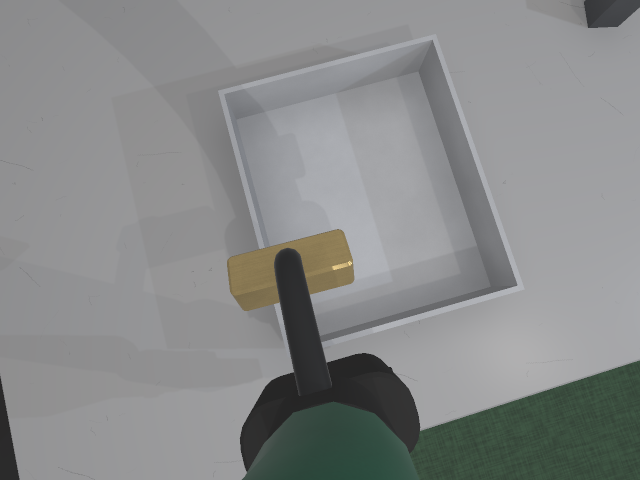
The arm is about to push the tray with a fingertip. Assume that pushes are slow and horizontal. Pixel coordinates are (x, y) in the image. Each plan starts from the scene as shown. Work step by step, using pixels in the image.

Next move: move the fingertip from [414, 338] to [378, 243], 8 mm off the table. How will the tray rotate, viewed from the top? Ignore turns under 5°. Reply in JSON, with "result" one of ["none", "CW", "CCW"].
Center of mass: [361, 197]
The line of the push goes through the center of mass.
That leaves almost no lever to turn it.
Answer: {"result": "none"}

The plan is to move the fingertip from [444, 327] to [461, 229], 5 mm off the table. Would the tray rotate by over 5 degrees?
Center of mass: [361, 197]
Looking along the push, its line passes 89 mm right of the center of mass.
Pushing on the right turns it counterclockwise.
Answer: Yes
